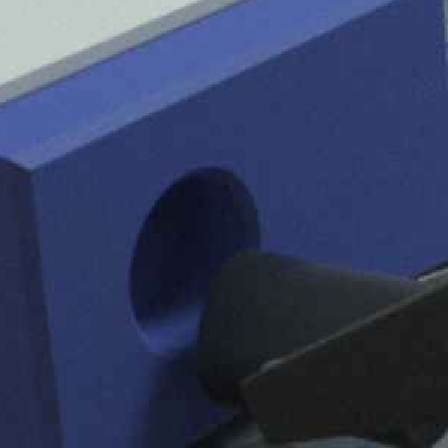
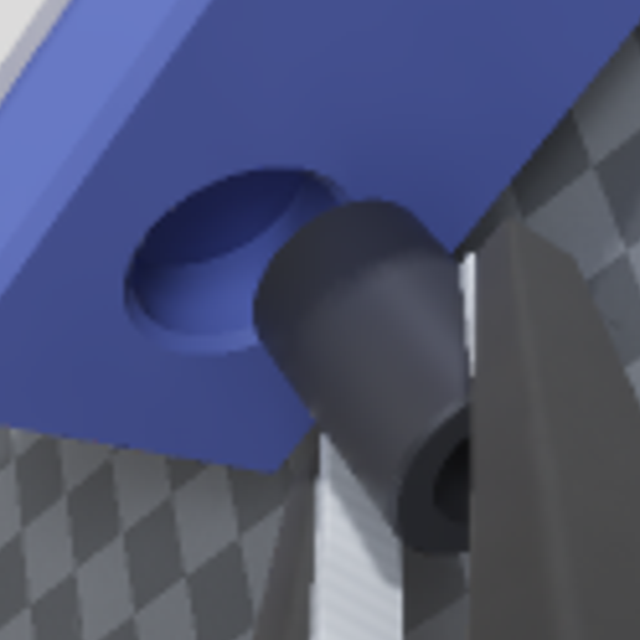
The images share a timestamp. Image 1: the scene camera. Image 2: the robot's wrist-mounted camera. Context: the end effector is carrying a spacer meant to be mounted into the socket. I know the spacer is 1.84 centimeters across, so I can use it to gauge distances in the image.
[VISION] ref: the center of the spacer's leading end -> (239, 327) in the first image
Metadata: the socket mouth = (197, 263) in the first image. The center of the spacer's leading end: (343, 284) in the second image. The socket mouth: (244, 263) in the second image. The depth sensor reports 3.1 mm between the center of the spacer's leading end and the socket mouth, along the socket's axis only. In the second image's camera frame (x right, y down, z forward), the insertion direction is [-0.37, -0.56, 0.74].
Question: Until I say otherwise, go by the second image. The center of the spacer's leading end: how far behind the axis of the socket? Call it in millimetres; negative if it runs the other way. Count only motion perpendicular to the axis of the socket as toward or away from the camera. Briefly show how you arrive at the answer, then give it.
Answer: The second image: leading end at (343, 284), socket at (244, 263)
The first image: leading end at (239, 327), socket at (197, 263)
Let g be the gap along the axis, d the offset away from the second image's camera, and s the offset to the right in the second image
s ≈ 7.1 mm
In the second image it looks 5.7 mm out along the axis: 0.76 g + 0.65 d - 0.02 s = 5.7
In the first image it looks 5.7 mm across the axis (down is positive): 1.0 d + 0.06 s = 5.7
Solving: g = 3.2 mm, d = 5.3 mm
Final answer: 5.3
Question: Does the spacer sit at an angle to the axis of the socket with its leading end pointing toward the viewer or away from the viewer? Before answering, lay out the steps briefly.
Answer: If it were straight, the spacer would be seen about 51° from end-on
It's seen about 47° from end-on
Its back end leans 51 - 47 = 4° toward the viewer, so its leading end points away from the viewer
Final answer: Away
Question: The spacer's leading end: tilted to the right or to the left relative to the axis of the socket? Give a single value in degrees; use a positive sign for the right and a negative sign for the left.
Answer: -7
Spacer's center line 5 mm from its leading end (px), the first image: (276, 335)
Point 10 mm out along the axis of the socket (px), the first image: (262, 282)
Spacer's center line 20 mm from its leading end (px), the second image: (454, 424)
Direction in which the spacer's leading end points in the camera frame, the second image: [-0.46, -0.44, 0.78]
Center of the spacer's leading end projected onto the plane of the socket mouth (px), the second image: (330, 261)
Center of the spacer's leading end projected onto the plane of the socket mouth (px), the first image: (219, 321)
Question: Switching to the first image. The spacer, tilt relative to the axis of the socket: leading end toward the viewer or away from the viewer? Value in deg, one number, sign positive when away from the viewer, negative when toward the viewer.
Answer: -8
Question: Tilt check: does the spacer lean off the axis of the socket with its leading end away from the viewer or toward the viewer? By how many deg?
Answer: Toward, 8 deg
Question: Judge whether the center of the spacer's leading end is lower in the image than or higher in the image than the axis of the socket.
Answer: Lower
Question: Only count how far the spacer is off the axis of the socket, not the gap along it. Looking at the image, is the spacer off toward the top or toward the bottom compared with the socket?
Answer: It's off toward the bottom of the image.
